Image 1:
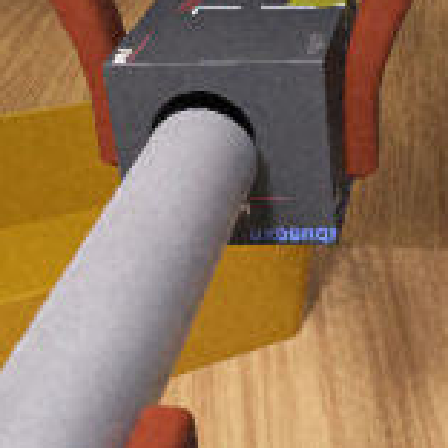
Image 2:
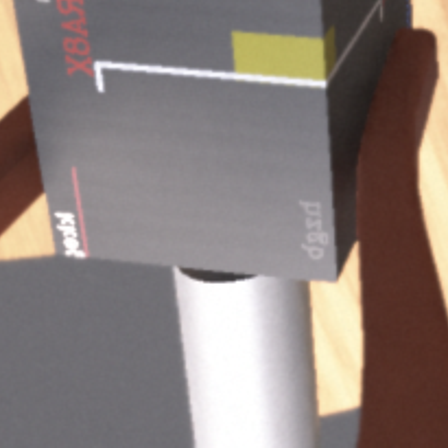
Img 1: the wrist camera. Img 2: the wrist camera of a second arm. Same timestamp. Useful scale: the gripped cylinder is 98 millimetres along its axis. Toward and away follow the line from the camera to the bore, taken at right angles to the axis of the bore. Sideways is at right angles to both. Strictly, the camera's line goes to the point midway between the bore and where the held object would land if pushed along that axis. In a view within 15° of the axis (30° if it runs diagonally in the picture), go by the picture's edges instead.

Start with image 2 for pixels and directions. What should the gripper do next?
Move the gripped cylinder 2 mm left and 1 mm to the far side. Then guide it straight in.
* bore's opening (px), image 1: [203, 140]
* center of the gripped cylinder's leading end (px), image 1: [202, 159]
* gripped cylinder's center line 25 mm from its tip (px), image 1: [165, 229]
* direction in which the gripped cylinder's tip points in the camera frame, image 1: [0.05, -0.39, 0.92]
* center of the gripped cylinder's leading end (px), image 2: [240, 234]
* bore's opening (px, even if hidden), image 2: [225, 190]
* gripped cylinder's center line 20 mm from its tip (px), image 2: [250, 338]
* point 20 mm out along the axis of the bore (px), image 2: [235, 297]
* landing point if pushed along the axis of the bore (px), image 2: [236, 191]
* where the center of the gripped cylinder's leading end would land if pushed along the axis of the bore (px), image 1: [212, 140]
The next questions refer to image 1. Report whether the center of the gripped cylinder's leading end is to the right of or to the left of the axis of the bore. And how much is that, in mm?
right, 2 mm
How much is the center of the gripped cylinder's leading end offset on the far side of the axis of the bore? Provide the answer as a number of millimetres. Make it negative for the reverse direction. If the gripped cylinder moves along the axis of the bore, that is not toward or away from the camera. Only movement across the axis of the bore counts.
-1
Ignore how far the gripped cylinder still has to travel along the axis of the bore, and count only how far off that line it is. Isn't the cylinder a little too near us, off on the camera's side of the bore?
Yes
